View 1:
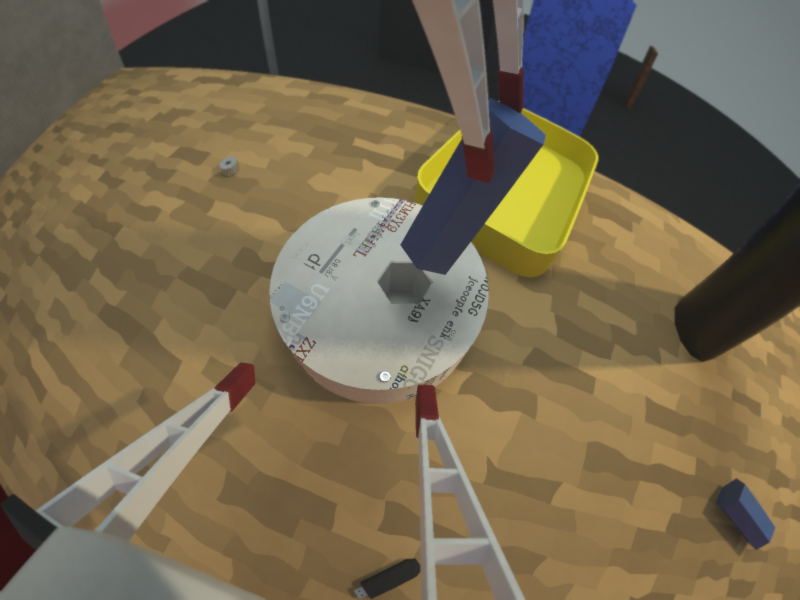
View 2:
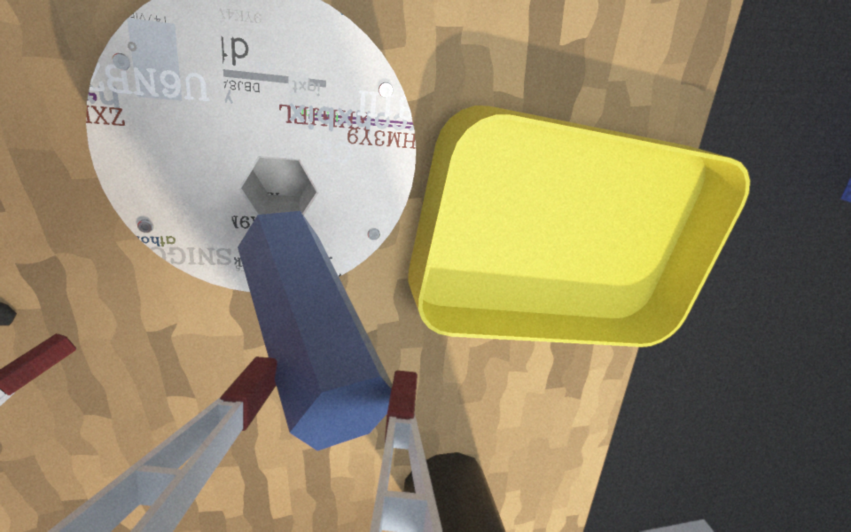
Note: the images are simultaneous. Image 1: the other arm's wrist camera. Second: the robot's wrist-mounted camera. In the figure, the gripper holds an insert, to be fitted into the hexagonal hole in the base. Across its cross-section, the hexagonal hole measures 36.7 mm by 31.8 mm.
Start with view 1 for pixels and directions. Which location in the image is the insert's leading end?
(428, 251)
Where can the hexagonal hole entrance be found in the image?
(404, 281)
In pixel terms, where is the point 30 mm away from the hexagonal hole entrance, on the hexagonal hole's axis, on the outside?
(408, 256)
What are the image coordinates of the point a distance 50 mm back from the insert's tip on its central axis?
(471, 186)
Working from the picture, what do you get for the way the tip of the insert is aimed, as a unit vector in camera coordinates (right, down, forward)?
[-0.36, 0.56, 0.75]
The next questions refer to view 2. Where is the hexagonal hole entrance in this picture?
(279, 190)
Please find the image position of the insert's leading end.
(279, 242)
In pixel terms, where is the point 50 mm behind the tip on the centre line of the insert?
(310, 320)
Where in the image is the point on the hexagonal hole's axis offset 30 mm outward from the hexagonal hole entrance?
(274, 210)
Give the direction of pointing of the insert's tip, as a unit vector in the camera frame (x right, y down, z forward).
[-0.43, -0.60, 0.67]
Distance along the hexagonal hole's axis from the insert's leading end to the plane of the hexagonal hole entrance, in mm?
40.0 mm
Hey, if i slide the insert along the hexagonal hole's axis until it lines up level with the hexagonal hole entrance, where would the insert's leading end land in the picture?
(285, 211)
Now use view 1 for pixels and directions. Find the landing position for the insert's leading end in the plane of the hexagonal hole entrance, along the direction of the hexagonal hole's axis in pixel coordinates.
(420, 285)
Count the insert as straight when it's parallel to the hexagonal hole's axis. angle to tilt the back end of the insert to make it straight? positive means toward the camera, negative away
+11.7°
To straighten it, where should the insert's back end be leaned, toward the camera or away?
It should be leaned toward the camera.
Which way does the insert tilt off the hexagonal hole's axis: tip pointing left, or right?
Left
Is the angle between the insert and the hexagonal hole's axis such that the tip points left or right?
Left
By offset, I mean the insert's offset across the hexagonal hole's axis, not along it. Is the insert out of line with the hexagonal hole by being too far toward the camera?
Yes
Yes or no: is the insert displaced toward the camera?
Yes
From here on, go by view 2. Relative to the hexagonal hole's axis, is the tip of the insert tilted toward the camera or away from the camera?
Toward
